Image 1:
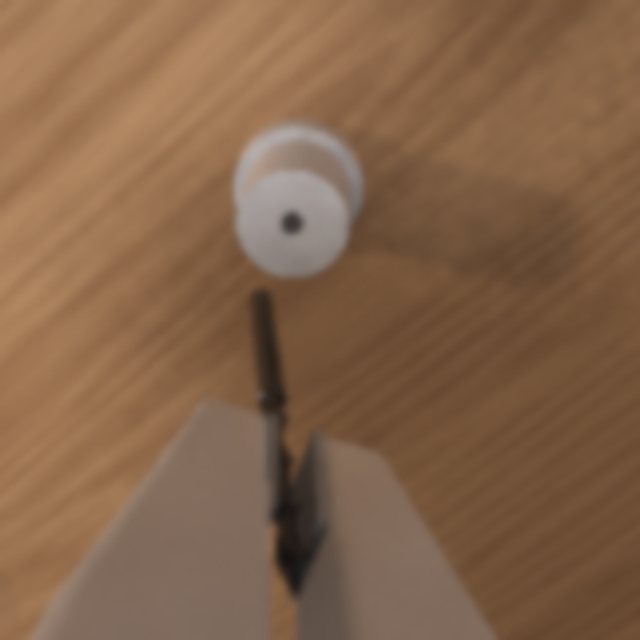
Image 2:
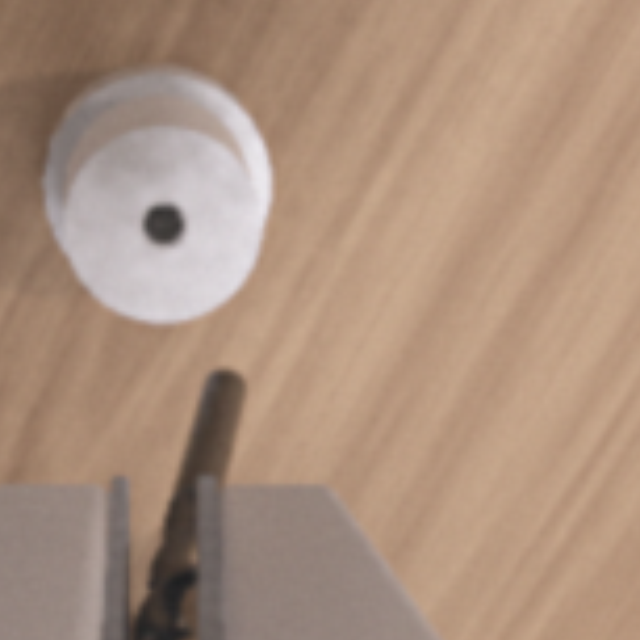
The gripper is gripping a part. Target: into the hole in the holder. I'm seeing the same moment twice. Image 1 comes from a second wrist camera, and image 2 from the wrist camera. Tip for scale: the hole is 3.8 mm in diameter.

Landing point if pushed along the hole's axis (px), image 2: (199, 261)
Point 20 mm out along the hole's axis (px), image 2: (170, 278)
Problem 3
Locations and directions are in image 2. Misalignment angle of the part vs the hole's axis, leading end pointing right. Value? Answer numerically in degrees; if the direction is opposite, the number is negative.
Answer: +8
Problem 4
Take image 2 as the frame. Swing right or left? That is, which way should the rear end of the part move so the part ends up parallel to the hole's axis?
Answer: Right
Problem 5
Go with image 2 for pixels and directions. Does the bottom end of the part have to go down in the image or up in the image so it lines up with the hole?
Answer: Up
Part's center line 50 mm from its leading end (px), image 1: (285, 507)
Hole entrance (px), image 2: (163, 225)
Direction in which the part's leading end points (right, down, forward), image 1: [-0.06, -0.51, 0.85]
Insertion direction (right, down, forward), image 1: [0.06, -0.48, 0.87]
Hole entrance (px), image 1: (292, 224)
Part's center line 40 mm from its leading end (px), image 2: (175, 579)
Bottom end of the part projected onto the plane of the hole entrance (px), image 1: (279, 198)
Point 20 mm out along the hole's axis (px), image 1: (285, 270)
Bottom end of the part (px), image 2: (224, 388)
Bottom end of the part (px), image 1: (260, 299)
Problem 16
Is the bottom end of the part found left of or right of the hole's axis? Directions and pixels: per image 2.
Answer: Right
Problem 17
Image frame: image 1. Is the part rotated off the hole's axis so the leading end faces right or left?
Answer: Left
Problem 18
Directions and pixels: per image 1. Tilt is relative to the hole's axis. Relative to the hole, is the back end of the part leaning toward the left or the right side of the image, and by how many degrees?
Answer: Toward the right side, 7 degrees
